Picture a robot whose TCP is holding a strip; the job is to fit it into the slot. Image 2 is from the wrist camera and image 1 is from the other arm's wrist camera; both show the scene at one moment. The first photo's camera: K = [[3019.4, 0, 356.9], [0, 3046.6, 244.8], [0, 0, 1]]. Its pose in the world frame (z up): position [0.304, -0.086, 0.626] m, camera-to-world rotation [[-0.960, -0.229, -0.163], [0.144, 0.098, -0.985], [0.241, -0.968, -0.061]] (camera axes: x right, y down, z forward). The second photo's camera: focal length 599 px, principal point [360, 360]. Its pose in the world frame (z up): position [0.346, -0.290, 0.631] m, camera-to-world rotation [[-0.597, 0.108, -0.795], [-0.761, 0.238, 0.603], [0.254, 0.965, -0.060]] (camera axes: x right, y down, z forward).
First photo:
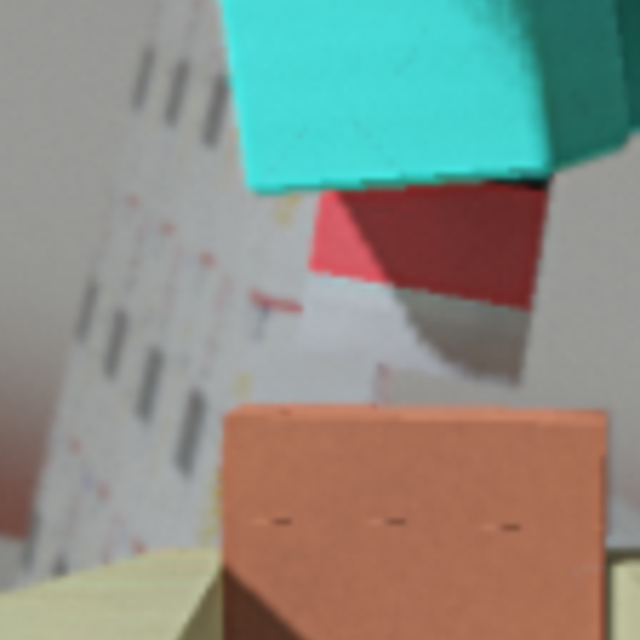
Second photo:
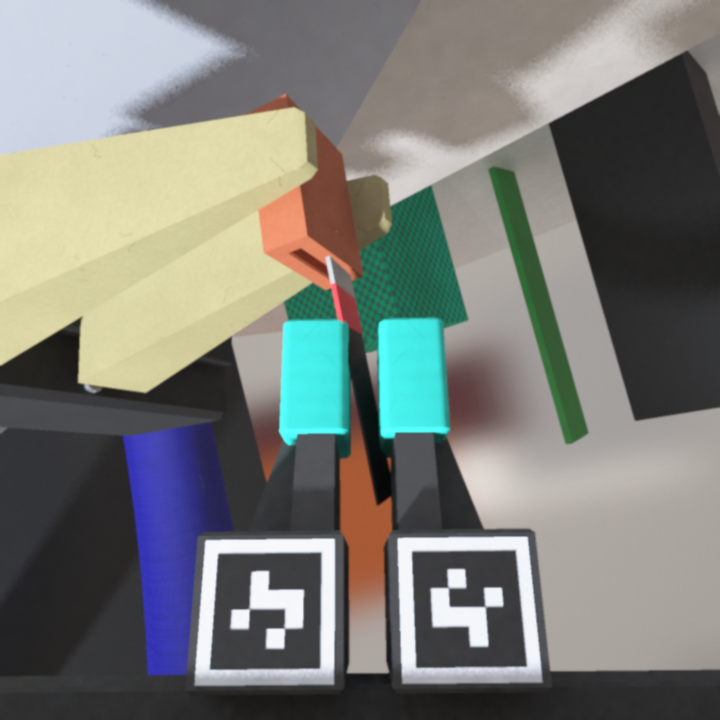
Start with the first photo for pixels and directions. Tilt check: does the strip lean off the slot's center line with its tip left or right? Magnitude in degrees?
8° left
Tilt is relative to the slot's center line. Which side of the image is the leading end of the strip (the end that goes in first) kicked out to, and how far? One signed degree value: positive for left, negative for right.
8°
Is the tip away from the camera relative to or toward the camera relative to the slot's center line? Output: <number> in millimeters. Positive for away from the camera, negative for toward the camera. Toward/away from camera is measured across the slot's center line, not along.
4.0
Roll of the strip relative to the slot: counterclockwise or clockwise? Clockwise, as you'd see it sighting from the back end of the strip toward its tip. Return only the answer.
Clockwise
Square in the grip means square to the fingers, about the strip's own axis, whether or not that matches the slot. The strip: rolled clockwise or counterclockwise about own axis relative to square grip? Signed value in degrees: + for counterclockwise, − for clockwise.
13
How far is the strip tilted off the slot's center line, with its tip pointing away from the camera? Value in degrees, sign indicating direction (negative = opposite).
2
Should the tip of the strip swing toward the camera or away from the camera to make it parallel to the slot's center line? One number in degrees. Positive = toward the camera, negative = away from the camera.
2
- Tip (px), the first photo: [407, 368]
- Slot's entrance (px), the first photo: [418, 412]
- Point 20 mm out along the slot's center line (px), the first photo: [423, 5]
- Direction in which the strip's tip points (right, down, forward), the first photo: [-0.15, 0.99, 0.07]
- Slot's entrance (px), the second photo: [317, 265]
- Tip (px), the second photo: [338, 266]
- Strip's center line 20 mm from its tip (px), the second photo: [365, 396]
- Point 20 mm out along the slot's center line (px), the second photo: [336, 389]
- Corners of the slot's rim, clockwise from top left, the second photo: [290, 253], [300, 249], [341, 276], [332, 279]
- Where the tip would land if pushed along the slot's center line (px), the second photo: [336, 255]
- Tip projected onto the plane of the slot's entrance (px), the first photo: [407, 405]
